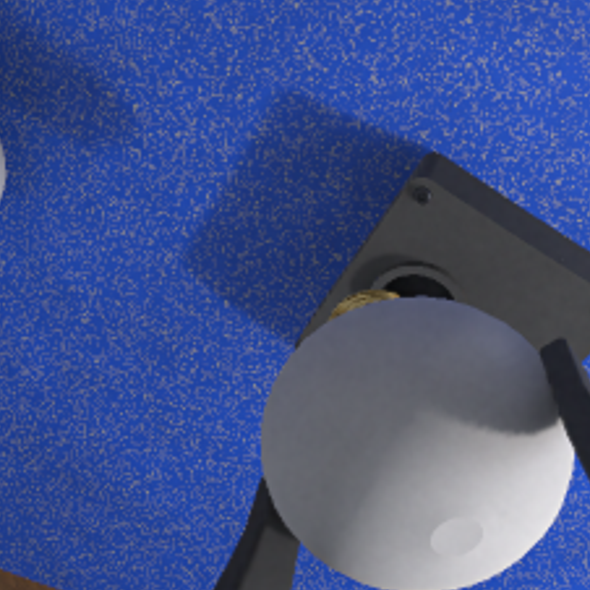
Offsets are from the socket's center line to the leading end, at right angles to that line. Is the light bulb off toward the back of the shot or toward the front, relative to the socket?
Toward the front
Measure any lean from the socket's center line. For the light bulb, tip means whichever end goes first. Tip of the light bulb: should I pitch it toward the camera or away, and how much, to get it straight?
Toward, 14°
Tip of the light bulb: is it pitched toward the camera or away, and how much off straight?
Away, 14°
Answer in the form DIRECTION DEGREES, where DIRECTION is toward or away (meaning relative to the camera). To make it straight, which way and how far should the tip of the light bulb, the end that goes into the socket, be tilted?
toward 14
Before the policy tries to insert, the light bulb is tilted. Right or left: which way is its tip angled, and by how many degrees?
Left, 17 degrees
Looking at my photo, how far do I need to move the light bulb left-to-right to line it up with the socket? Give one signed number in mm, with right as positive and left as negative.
+10 mm
